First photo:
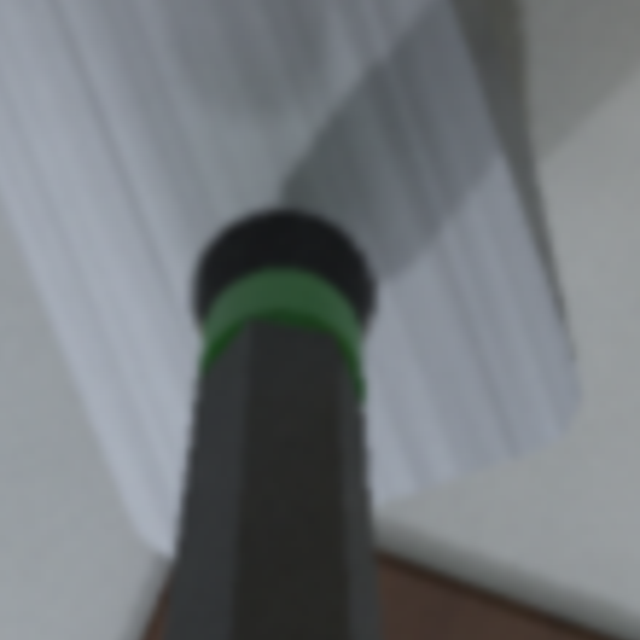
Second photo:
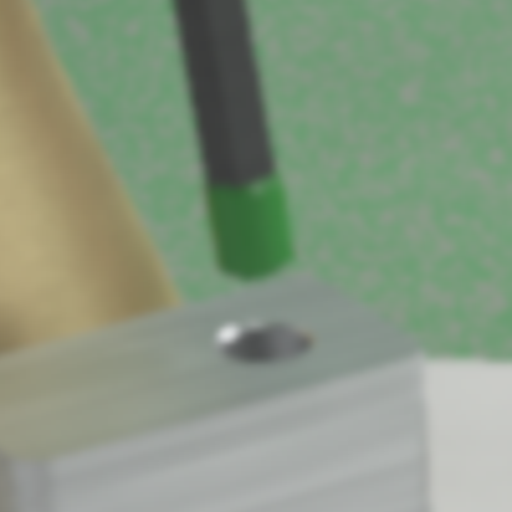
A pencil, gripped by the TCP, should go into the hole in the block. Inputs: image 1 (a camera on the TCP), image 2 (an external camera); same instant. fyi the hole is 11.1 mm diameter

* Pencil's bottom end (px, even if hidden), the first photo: (281, 345)
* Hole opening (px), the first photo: (283, 297)
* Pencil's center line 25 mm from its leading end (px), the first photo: (279, 460)
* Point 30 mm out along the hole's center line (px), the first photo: (275, 479)
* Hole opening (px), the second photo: (265, 342)
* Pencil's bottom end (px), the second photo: (257, 266)
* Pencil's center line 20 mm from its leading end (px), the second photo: (229, 110)
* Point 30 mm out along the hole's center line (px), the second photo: (250, 106)
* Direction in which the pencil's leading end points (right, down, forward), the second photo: [0.14, 0.88, 0.46]
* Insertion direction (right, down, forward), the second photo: [0.04, 0.89, 0.46]
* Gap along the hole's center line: 9.8 mm
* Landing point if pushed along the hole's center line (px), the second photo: (262, 343)
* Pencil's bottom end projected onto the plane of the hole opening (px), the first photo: (284, 291)

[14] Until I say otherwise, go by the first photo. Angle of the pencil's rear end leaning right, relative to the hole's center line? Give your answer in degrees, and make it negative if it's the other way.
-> 0.3

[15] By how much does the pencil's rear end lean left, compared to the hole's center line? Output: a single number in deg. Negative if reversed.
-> -0.3

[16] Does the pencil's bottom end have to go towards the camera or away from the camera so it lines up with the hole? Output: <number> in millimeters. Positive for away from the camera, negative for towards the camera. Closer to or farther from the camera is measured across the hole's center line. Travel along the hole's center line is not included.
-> 0.3

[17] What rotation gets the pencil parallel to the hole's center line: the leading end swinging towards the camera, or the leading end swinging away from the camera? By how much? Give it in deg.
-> 6.0 degrees towards

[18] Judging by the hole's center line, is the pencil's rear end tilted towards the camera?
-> Yes

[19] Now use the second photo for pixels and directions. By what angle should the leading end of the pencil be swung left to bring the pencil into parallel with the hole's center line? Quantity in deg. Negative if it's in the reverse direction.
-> 6.0
